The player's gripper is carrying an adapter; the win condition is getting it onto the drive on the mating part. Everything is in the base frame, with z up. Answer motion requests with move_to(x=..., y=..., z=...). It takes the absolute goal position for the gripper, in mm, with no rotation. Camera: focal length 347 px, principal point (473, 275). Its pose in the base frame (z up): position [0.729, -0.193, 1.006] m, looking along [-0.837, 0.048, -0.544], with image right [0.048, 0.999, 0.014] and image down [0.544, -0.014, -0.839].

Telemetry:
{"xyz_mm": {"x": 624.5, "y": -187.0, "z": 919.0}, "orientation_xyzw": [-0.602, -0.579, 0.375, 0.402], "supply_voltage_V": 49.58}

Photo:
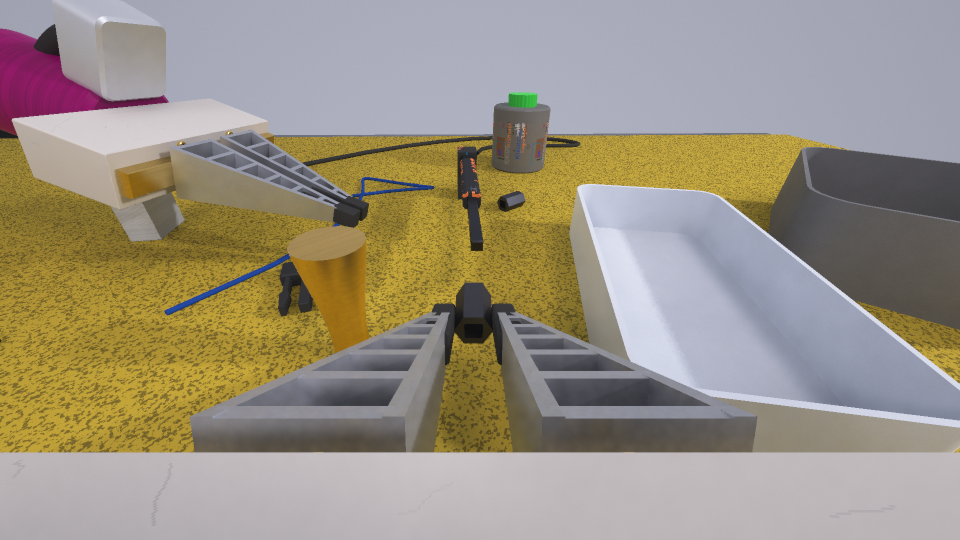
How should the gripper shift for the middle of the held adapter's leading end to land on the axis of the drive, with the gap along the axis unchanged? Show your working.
Now at {"x": 624.5, "y": -187.0, "z": 919.0}
Move by {"x": 0.0, "y": 3.8, "z": 0.8}
x: 624.5 + 0.0 = 624.5
y: -187.0 + 3.8 = -183.2
z: 919.0 + 0.8 = 919.8
=> move_to(x=624.5, y=-183.2, z=919.8)
